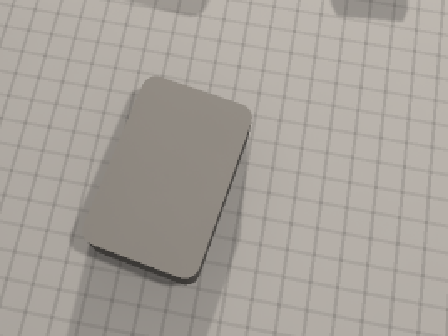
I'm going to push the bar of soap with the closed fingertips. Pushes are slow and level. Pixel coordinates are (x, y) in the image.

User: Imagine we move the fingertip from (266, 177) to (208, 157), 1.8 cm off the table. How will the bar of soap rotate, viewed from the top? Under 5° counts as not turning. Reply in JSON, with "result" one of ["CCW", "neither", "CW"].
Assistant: {"result": "CCW"}
